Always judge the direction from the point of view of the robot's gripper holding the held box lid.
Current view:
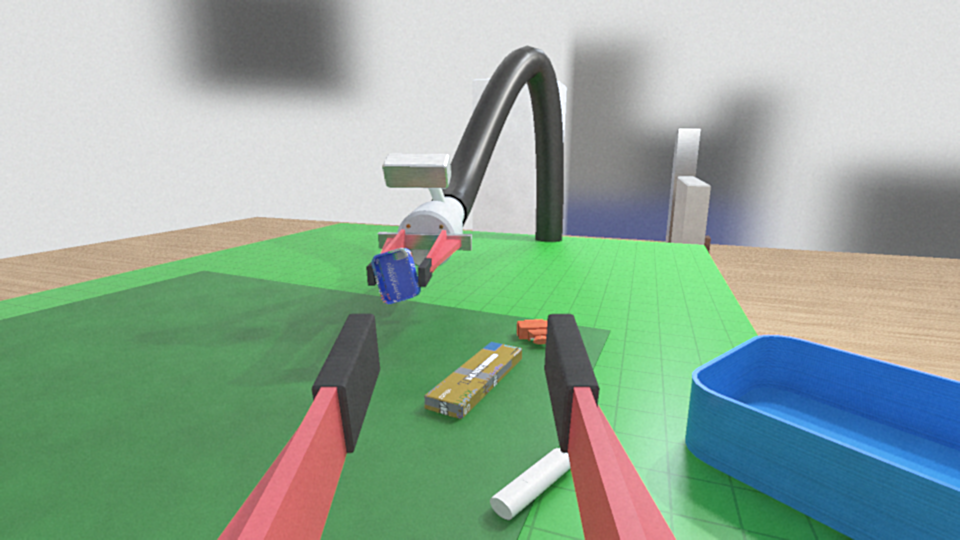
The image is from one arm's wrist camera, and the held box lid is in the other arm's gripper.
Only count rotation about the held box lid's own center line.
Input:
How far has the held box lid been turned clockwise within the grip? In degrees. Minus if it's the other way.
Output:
17.2
